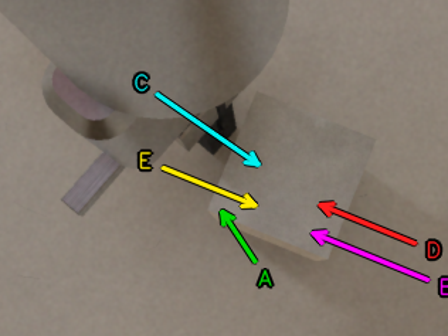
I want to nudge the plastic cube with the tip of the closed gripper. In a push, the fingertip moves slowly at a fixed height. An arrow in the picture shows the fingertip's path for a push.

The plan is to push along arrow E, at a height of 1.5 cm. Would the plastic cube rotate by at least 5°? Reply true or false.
true
